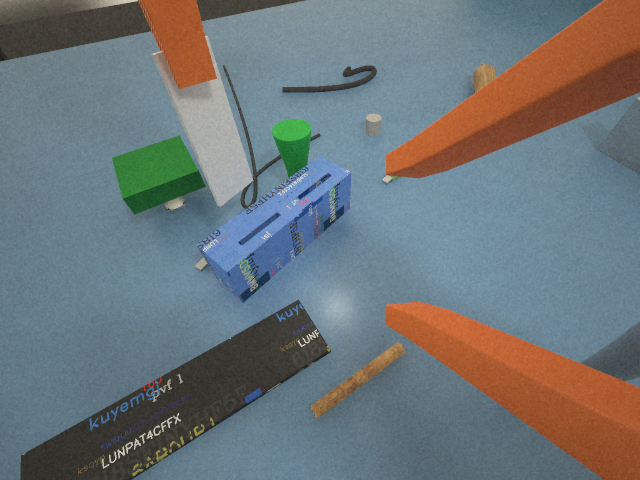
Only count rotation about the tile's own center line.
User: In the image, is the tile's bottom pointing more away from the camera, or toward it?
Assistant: away
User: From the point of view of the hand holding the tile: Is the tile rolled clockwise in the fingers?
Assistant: no
